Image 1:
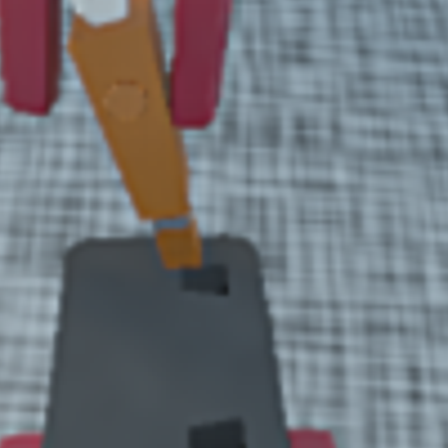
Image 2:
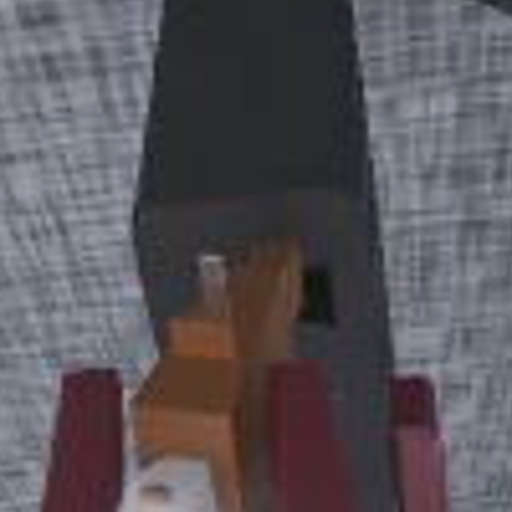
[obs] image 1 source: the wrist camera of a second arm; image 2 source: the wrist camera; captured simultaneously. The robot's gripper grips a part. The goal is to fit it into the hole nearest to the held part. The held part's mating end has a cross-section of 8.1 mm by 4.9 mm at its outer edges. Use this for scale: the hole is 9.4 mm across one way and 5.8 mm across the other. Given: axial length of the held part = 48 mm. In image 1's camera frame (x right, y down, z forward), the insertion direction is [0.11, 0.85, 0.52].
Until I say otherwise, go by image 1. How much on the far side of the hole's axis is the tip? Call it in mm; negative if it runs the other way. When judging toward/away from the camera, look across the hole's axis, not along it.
5.3
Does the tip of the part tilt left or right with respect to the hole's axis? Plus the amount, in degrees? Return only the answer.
right, 14°
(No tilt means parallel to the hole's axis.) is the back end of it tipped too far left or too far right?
left
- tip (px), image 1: (183, 256)
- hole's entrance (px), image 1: (203, 279)
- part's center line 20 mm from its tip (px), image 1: (141, 116)
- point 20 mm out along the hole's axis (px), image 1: (201, 131)
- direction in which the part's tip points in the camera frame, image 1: [0.33, 0.82, 0.46]
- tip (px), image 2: (279, 265)
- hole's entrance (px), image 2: (307, 297)
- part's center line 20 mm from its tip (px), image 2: (230, 386)
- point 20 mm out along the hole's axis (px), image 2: (306, 420)
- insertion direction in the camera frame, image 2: [0.19, -0.65, 0.73]
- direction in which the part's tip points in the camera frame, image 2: [0.41, -0.65, 0.64]
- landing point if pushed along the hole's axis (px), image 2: (279, 261)
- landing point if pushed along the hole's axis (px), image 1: (183, 261)
